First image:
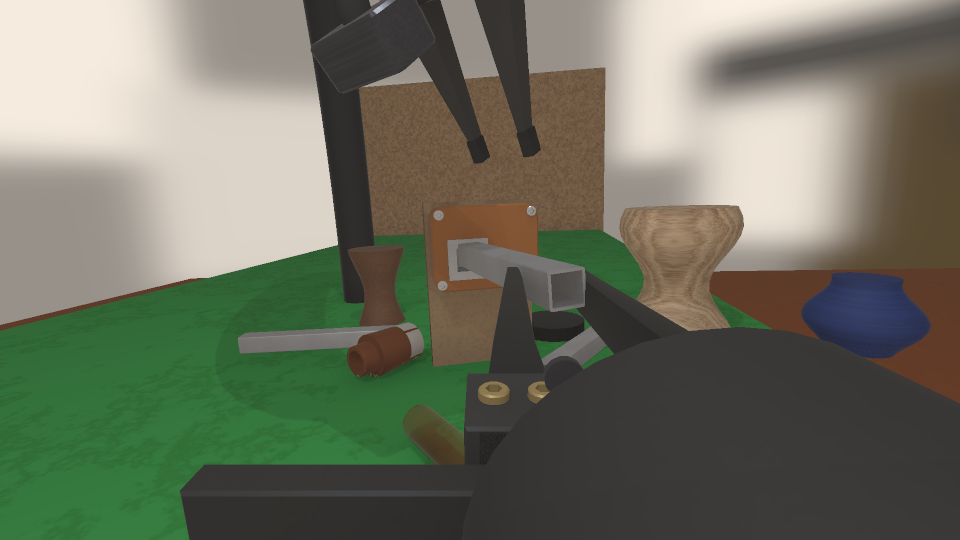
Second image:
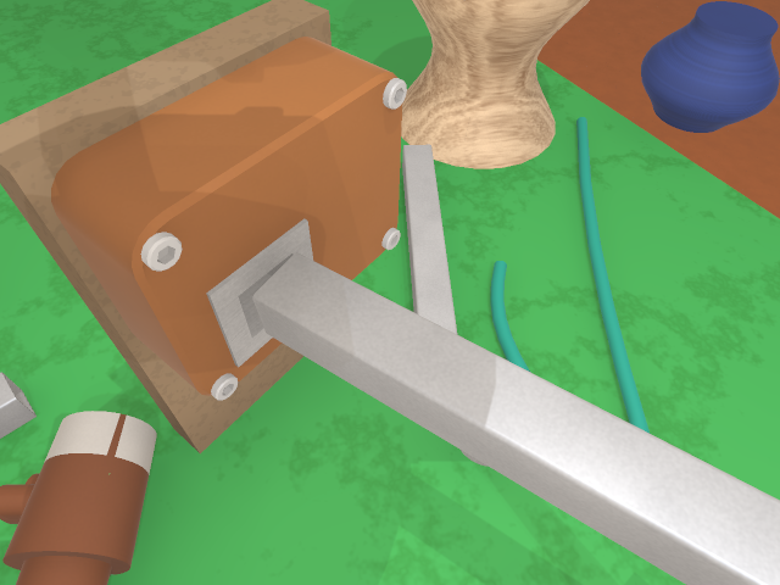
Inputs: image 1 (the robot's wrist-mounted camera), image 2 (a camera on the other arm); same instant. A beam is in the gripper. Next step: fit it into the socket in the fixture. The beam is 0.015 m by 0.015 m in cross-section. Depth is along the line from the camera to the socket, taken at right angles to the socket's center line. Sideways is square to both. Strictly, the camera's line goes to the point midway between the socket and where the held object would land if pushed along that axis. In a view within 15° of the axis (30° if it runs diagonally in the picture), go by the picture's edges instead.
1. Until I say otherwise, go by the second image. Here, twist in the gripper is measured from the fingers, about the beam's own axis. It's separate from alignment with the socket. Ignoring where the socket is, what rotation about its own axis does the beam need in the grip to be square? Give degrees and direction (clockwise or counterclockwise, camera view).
5° clockwise
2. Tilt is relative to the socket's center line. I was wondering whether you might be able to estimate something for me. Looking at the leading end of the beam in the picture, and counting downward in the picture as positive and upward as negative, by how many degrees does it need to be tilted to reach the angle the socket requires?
-5°
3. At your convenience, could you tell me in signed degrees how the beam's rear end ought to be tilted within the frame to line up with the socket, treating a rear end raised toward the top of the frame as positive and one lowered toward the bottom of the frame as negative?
-5°
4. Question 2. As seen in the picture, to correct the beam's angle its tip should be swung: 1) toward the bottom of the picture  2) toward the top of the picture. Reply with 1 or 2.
2
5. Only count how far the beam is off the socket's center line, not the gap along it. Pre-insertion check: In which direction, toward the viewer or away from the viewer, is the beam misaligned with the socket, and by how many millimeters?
Toward the viewer, 4 mm
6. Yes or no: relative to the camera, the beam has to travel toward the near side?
No
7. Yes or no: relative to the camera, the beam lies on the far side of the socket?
No
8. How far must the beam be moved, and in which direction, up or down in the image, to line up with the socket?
2 mm down
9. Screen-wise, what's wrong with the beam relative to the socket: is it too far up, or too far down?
It's too far up on the screen.
